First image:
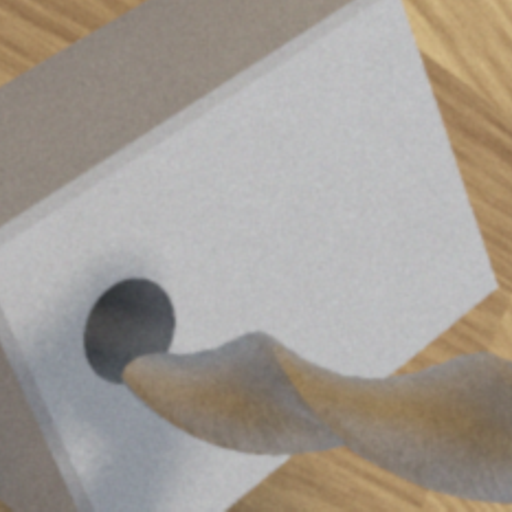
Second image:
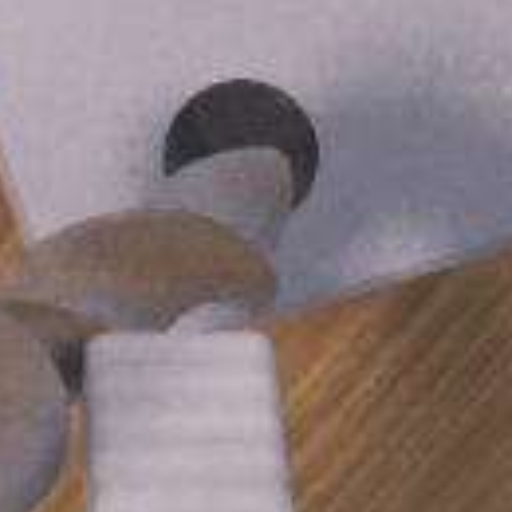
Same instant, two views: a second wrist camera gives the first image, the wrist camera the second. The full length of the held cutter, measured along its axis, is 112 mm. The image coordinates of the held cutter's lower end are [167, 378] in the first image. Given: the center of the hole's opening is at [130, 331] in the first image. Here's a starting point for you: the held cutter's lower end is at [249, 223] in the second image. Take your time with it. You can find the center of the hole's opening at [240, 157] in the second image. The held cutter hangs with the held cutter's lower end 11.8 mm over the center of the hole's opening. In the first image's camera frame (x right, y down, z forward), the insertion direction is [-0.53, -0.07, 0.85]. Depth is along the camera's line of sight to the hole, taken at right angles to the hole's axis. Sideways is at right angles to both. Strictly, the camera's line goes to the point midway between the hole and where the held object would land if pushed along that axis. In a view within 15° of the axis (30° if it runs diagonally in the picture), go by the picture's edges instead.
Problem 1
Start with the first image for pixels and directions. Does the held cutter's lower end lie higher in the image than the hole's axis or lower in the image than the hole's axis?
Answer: Lower
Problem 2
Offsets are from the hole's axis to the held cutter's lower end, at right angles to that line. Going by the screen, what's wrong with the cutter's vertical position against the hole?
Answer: It's low
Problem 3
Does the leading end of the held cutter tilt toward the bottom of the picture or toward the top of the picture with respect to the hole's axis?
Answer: Down
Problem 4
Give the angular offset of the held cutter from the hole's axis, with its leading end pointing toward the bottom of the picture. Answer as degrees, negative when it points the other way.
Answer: 11
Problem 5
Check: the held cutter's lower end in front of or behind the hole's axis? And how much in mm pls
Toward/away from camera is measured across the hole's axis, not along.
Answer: 1.2 mm in front
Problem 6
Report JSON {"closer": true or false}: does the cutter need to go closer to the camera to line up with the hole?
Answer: {"closer": false}
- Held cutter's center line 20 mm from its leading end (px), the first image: [286, 396]
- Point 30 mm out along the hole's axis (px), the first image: [288, 413]
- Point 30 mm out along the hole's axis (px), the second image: [219, 248]
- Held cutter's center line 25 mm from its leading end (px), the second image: [160, 281]
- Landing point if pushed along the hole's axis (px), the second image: [255, 188]
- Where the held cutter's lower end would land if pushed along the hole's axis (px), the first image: [112, 347]
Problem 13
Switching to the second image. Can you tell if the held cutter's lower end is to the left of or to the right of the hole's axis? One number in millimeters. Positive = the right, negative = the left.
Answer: 1.4
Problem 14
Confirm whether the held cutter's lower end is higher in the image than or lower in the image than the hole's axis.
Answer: Lower
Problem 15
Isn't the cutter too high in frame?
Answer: No
